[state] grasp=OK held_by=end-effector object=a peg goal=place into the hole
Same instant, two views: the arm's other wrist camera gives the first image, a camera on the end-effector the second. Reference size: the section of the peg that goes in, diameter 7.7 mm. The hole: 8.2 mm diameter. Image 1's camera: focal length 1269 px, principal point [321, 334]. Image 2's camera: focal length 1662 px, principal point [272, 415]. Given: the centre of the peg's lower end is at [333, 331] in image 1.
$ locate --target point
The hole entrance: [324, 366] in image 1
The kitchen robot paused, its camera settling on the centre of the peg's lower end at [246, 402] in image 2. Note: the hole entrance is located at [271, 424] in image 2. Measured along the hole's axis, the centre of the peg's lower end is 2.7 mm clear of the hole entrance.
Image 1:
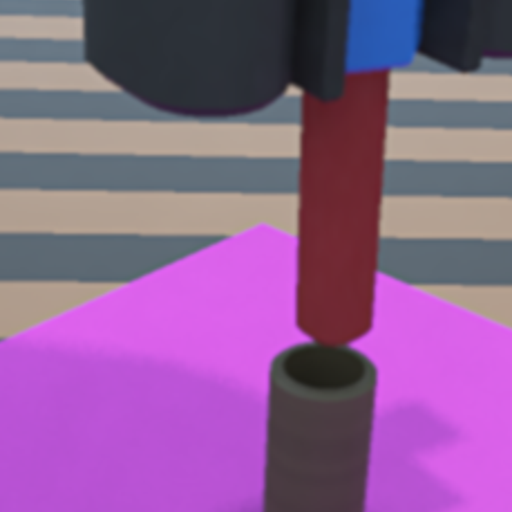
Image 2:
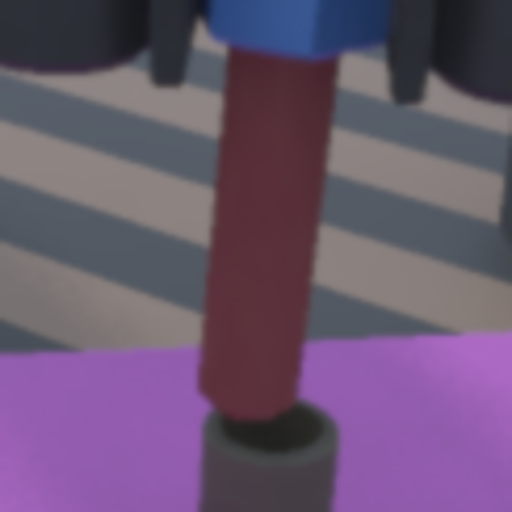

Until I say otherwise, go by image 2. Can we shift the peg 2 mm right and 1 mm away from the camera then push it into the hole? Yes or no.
No. Tilt the peg's tail end 2.2° left, pivoting on its lower end. Then make that move, and guide it straight in.
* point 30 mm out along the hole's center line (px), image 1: [345, 69]
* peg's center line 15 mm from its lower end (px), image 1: [340, 192]
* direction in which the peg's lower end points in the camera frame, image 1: [-0.04, 0.84, 0.54]
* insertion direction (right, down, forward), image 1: [-0.06, 0.86, 0.51]
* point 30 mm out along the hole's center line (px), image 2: [299, 46]
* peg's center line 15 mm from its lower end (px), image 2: [266, 219]
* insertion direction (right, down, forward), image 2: [-0.06, 0.86, 0.51]
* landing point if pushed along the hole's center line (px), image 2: [244, 432]
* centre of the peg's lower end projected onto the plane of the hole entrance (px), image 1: [331, 354]
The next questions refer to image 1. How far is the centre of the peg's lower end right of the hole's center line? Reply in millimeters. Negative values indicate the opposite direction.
+1
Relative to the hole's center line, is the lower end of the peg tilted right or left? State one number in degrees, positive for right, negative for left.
+1.3
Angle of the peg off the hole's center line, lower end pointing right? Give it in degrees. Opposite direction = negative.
+1.3
